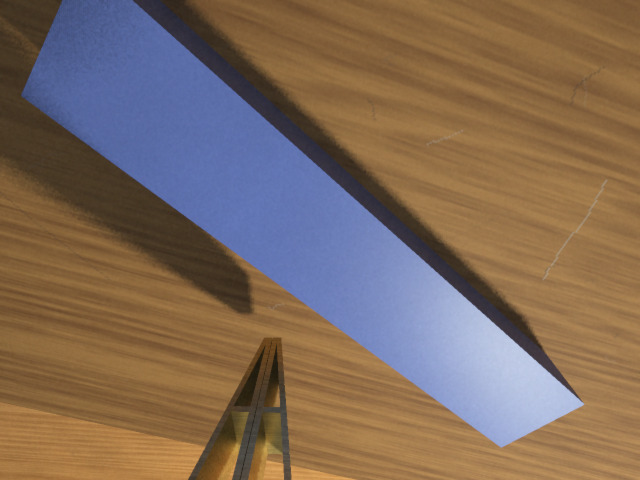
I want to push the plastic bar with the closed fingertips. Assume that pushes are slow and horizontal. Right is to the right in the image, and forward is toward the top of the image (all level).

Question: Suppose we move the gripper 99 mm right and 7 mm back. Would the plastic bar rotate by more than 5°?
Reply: Yes.
